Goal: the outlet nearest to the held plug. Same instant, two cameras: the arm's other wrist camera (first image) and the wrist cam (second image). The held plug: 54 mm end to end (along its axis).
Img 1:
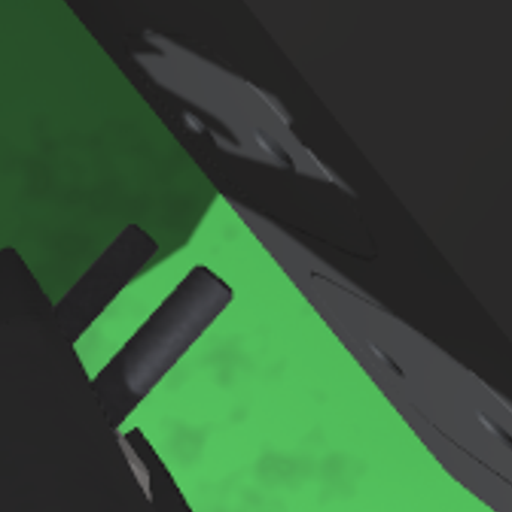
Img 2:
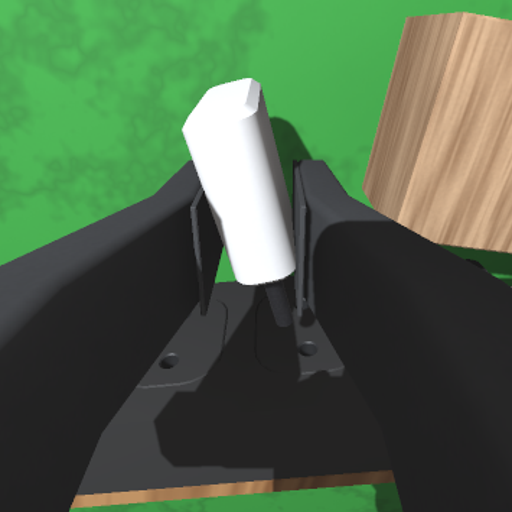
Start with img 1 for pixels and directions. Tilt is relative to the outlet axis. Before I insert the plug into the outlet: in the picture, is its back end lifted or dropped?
Dropped

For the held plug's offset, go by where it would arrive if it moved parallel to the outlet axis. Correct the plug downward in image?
No

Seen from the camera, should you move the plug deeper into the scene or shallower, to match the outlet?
Deeper
